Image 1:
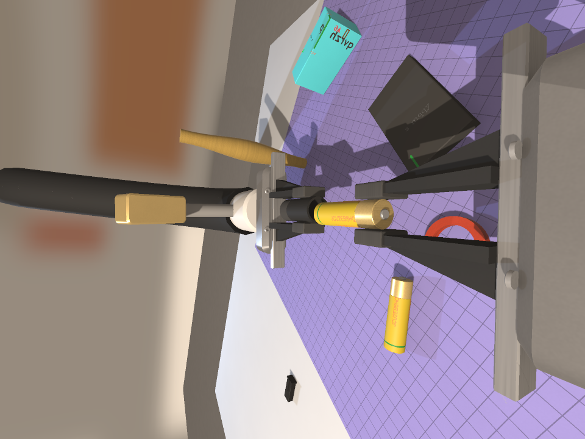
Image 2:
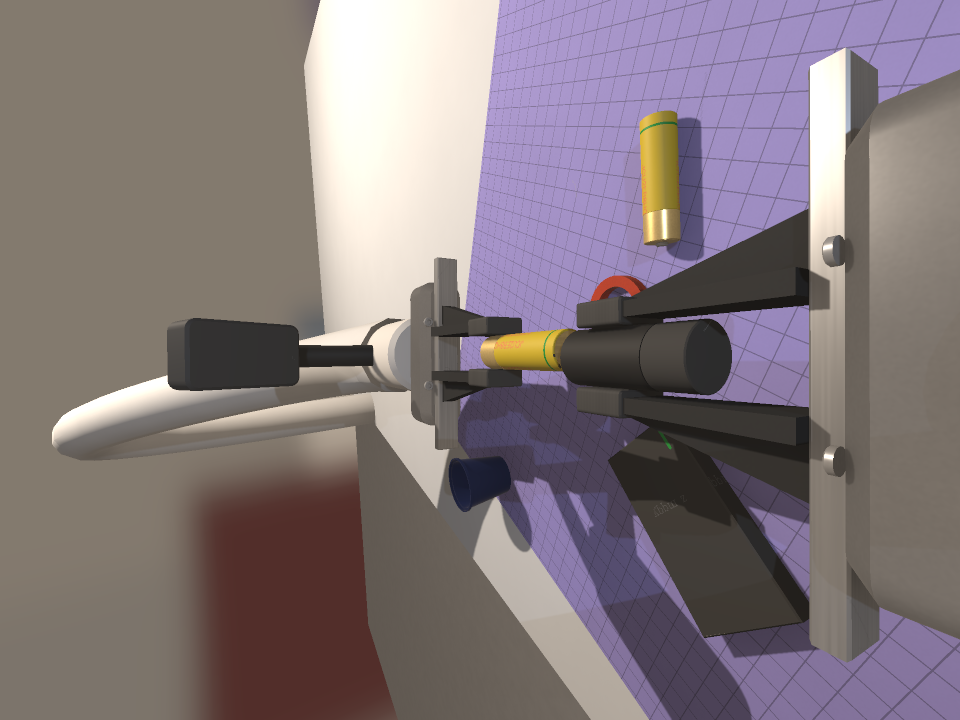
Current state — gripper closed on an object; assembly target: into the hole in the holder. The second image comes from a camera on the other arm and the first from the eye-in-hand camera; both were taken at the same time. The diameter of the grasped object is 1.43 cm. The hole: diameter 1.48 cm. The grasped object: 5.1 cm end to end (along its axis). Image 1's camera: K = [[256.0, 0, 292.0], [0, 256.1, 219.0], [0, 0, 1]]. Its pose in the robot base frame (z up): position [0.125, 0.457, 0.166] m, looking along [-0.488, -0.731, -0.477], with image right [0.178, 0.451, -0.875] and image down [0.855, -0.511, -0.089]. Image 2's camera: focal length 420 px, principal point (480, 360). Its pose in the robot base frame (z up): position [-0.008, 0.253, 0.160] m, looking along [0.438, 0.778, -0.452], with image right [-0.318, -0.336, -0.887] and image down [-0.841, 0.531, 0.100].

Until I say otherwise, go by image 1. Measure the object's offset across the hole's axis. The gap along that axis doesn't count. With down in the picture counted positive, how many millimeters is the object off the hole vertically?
2.5 mm
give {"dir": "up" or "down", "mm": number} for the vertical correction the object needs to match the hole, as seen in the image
{"dir": "up", "mm": 2.5}
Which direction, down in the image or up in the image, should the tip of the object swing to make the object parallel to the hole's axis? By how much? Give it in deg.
0°
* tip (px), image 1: (322, 213)
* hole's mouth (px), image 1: (318, 209)
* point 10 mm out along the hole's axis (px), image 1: (327, 209)
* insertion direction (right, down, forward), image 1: [-0.46, -0.02, 0.89]
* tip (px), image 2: (570, 350)
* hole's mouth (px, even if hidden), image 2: (582, 357)
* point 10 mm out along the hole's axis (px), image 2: (561, 357)
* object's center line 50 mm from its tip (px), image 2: (494, 352)
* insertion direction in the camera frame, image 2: [0.47, 0.00, -0.88]
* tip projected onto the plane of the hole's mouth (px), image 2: (581, 349)
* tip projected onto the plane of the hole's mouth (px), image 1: (318, 213)
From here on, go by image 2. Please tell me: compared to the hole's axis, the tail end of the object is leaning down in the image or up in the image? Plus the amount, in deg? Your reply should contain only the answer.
0°
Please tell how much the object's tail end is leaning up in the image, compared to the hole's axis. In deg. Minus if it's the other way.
0
